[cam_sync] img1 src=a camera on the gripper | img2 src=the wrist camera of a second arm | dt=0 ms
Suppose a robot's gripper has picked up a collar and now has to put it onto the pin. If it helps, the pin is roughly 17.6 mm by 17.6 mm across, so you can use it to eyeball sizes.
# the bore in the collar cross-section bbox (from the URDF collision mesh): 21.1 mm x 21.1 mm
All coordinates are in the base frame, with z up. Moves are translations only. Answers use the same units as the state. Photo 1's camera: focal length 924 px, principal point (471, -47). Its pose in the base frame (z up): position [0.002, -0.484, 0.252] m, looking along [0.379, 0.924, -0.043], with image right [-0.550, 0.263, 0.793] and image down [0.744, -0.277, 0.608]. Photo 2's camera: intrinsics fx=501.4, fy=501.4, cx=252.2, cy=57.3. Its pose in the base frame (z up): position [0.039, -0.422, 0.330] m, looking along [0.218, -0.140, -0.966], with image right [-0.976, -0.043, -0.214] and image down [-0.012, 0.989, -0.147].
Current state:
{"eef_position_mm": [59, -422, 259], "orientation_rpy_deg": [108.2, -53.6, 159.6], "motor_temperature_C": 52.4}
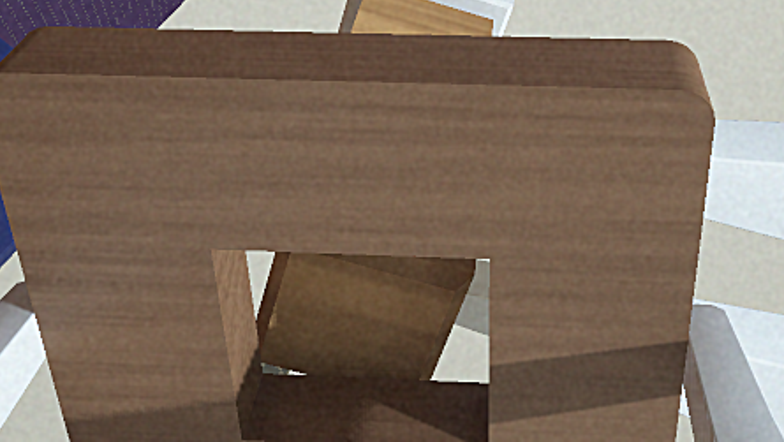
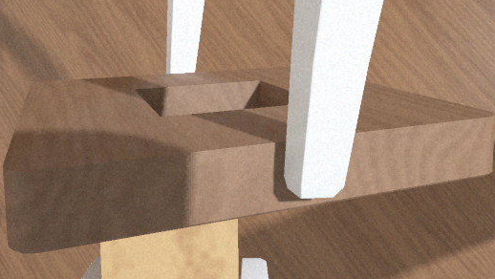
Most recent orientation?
[108.2, -53.6, 159.6]

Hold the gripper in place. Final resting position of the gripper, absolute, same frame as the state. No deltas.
[59, -422, 259]
